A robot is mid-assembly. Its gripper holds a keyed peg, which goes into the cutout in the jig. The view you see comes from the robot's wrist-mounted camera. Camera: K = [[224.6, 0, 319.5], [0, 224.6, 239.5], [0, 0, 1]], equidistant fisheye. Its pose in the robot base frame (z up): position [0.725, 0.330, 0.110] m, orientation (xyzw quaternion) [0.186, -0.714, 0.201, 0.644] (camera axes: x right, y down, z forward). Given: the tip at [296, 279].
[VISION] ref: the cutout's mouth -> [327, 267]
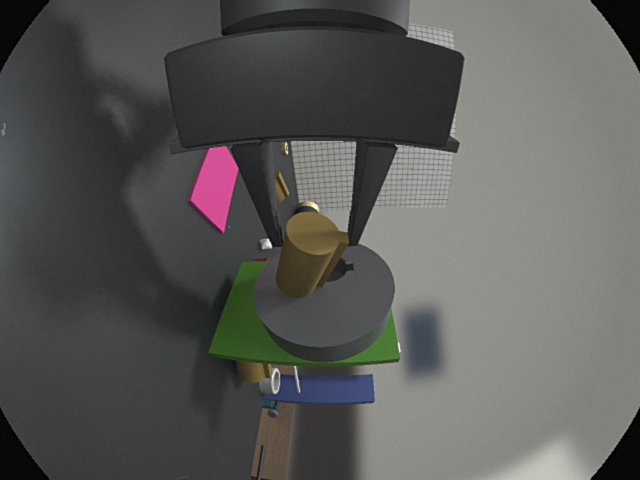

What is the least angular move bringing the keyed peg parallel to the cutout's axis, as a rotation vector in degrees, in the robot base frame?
[7, 20, -12]
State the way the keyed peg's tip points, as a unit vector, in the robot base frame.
[-0.93, 0.13, -0.35]
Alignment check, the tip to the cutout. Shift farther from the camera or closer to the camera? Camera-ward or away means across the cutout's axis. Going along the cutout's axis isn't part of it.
Farther
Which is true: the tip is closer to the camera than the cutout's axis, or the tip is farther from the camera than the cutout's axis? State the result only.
Closer
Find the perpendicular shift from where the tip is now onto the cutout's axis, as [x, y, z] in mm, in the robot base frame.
[-7.2, -19.0, 23.1]
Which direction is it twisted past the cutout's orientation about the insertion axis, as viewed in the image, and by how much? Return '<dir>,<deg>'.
counterclockwise,3.8
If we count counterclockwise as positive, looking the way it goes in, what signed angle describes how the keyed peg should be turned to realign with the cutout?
-3.8°
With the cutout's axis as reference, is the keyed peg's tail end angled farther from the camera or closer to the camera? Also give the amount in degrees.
Closer, 16.4 deg
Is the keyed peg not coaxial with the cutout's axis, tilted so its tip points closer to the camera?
No
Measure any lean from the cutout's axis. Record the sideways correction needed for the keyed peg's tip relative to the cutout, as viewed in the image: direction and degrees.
Right, 18.1°
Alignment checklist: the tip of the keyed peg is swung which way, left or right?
left
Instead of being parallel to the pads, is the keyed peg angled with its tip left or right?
Left
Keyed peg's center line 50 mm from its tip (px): [311, 238]
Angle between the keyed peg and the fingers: 15.7 deg
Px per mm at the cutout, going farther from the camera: 0.8
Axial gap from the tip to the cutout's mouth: 8.0 mm
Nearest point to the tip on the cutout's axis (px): [327, 260]
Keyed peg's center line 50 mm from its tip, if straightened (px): [283, 224]
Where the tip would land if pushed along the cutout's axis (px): [297, 286]
